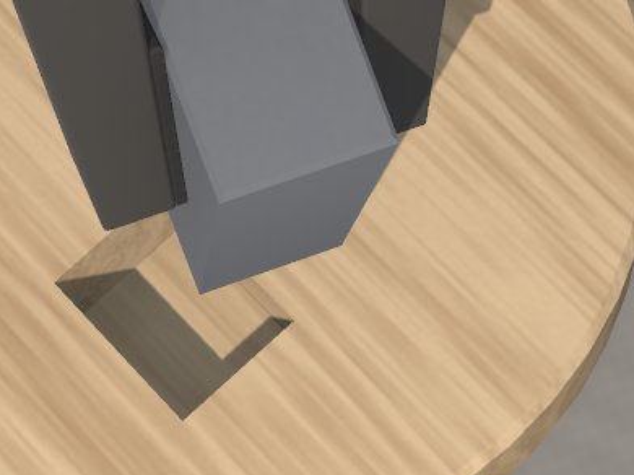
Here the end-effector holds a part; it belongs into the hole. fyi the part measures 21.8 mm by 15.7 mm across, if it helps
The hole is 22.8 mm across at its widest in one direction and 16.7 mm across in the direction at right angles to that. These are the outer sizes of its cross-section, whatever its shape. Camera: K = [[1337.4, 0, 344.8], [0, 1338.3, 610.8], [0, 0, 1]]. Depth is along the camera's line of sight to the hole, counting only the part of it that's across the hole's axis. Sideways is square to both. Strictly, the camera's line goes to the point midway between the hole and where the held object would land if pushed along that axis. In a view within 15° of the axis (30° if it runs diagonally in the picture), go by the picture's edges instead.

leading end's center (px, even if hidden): x=232, y=171
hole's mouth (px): x=172, y=301
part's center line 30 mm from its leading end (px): x=260, y=48
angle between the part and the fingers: 24 degrees
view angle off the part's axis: 19 degrees
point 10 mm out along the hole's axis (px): x=150, y=264
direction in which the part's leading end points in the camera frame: [-0.16, 0.00, 0.99]
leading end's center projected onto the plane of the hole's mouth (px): x=254, y=229

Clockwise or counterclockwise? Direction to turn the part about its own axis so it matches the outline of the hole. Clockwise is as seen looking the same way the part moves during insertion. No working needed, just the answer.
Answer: counterclockwise

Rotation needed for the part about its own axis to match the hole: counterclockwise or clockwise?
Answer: counterclockwise

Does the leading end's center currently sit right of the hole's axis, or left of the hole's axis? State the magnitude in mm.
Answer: right, 12 mm

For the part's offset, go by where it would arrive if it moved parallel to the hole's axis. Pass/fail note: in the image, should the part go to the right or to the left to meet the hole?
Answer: To the left

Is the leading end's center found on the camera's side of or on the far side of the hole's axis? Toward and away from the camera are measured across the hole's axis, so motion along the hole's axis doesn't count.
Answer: far side

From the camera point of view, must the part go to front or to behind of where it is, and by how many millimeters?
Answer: To front, 3 mm

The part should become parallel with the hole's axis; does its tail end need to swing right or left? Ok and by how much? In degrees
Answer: left, 10 degrees

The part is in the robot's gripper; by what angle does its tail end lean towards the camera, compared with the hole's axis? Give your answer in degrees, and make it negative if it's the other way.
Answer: 15

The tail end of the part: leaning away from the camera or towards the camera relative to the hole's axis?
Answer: towards
